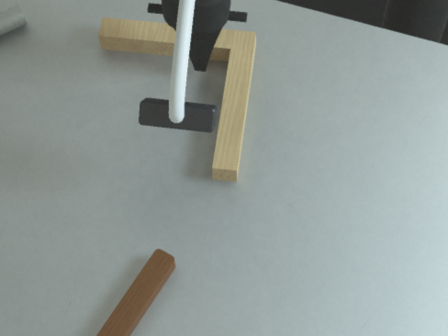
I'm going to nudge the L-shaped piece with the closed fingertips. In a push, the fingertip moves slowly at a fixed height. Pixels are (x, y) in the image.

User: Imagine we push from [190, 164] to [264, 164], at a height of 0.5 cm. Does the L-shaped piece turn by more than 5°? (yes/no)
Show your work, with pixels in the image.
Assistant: In the image, it goes mostly right.
The center of mass is at [203, 73].
The push's line passes below the center of mass.
Pushing right, below the center of mass, turns it counterclockwise.
Answer: yes
